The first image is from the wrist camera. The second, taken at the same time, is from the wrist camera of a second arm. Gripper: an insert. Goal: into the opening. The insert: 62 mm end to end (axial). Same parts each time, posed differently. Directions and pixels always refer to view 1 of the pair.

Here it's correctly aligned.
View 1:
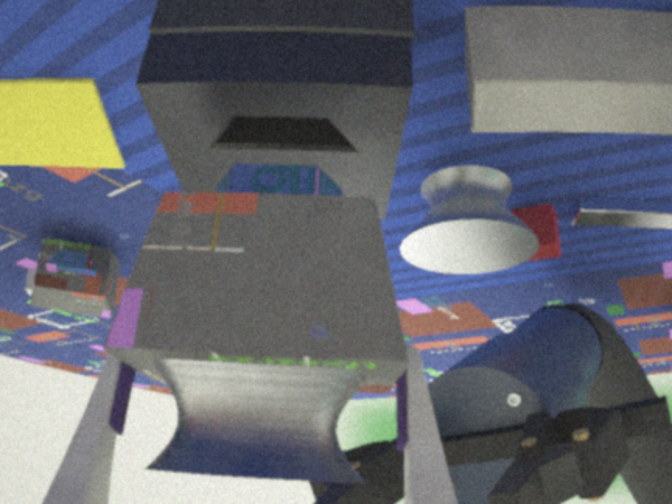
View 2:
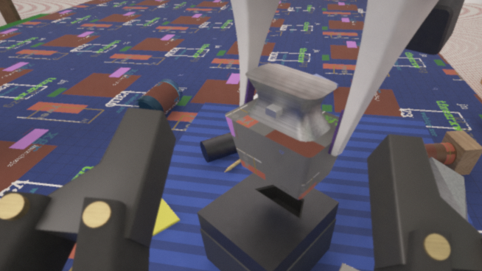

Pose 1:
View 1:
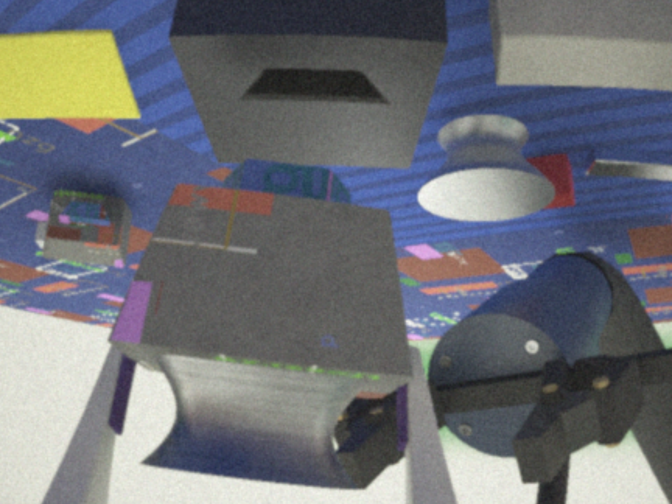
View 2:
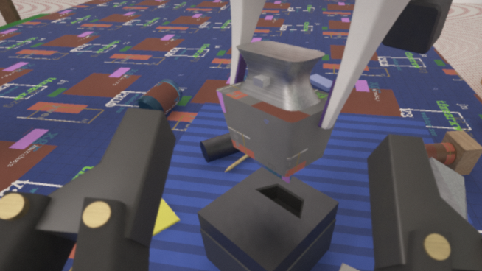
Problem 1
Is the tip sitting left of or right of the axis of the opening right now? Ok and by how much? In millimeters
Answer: 4.0 mm left
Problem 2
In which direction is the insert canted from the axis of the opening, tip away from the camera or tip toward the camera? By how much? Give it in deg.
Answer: 4° away
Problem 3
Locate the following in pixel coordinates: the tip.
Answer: (288, 173)
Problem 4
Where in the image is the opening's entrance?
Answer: (313, 85)
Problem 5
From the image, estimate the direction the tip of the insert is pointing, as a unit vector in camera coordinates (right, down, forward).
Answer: [0.09, -0.96, 0.27]
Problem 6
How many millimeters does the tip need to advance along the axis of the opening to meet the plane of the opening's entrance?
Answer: 20.8 mm

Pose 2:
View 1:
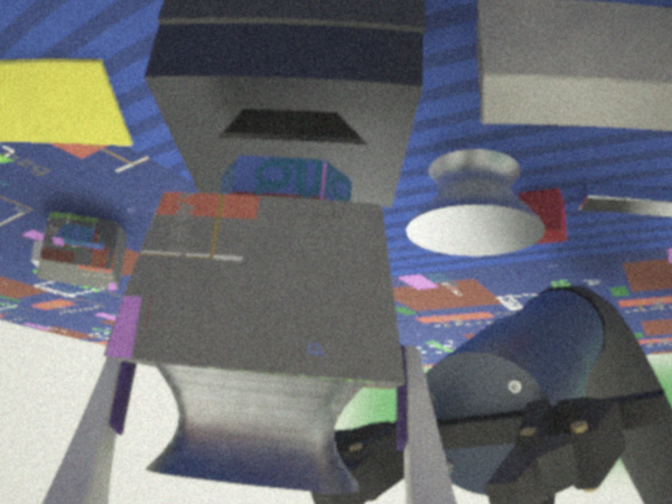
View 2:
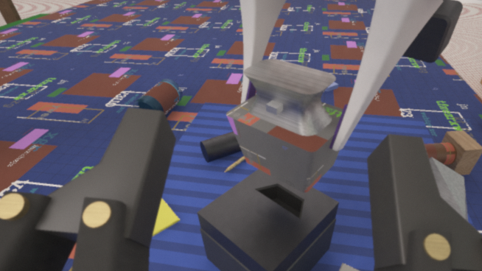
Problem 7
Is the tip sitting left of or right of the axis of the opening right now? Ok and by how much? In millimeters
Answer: 0.4 mm left
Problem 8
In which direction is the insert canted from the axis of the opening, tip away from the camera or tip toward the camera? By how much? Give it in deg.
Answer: 4° toward
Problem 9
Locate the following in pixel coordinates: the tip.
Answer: (284, 165)
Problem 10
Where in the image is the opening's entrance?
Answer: (290, 126)
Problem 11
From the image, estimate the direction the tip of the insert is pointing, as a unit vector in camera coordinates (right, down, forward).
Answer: [0.07, -0.98, 0.17]
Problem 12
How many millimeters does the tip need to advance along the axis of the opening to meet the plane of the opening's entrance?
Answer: 12.4 mm

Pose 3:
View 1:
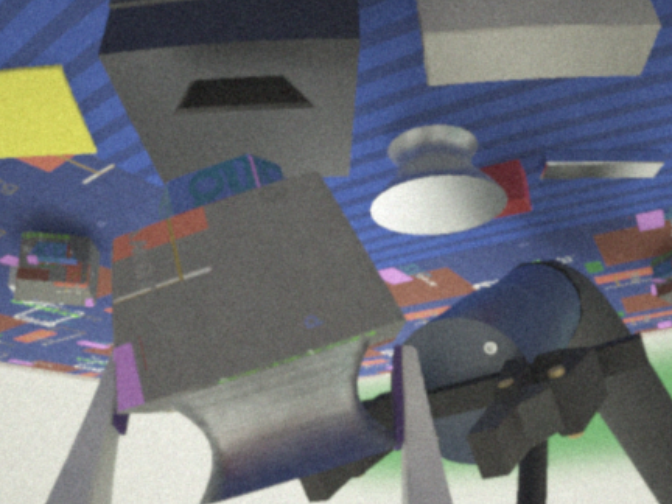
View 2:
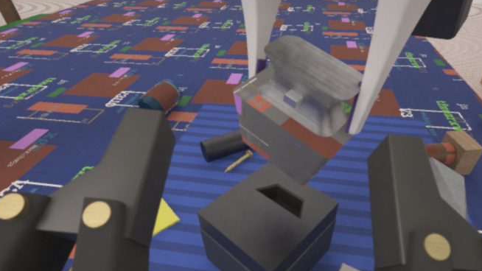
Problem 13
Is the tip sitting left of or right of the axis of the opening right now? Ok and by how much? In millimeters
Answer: 4.9 mm left
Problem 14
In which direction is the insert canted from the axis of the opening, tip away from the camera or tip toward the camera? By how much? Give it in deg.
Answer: 2° toward
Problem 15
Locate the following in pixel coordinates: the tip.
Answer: (212, 175)
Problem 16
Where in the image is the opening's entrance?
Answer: (240, 94)
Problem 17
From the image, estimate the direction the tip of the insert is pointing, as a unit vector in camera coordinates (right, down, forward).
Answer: [-0.32, -0.94, 0.16]
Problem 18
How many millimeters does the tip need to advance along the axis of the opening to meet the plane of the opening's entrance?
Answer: 23.2 mm

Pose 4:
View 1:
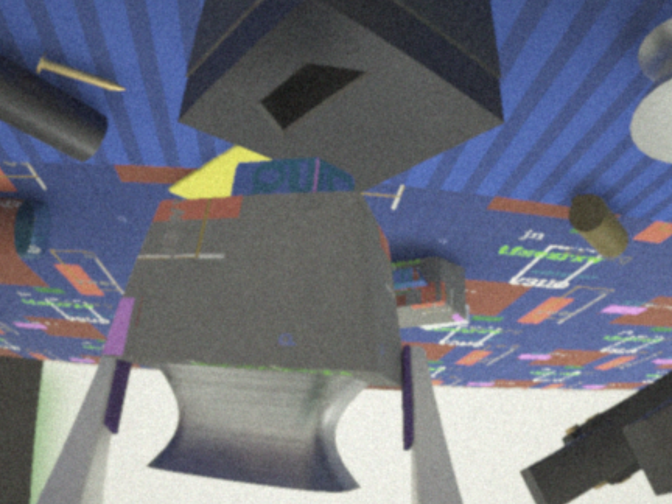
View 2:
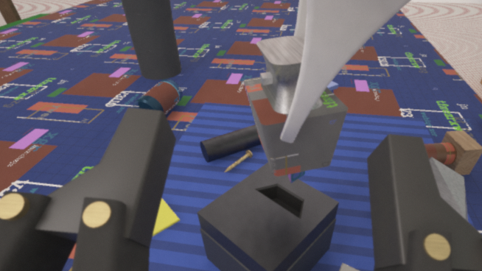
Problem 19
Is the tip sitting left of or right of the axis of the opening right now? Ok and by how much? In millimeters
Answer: 2.4 mm left
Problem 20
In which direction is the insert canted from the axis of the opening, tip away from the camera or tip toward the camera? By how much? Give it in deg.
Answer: 5° toward
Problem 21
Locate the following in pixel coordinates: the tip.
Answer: (284, 168)
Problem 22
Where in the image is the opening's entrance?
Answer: (302, 96)
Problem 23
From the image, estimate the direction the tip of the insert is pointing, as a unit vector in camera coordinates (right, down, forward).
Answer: [0.07, -0.97, 0.22]
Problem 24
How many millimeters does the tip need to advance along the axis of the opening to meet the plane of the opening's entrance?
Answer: 22.1 mm

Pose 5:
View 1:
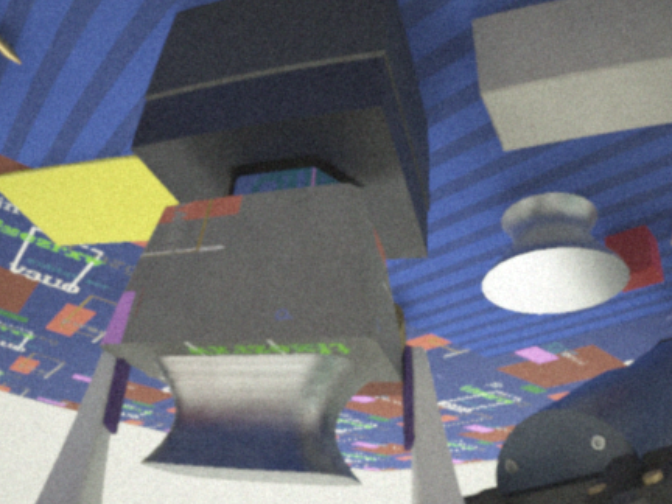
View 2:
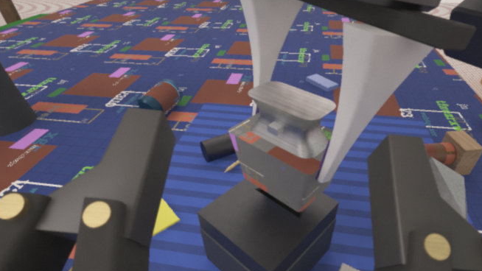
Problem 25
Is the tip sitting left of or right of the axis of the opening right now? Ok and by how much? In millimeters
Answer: 0.6 mm right
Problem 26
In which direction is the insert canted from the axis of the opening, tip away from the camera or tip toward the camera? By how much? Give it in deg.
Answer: 0°
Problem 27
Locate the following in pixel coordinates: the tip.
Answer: (283, 183)
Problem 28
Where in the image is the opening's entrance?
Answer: (281, 178)
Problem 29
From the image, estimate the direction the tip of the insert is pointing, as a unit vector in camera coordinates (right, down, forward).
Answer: [0.05, -0.92, 0.39]
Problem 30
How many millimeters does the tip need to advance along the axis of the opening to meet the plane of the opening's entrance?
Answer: 1.7 mm
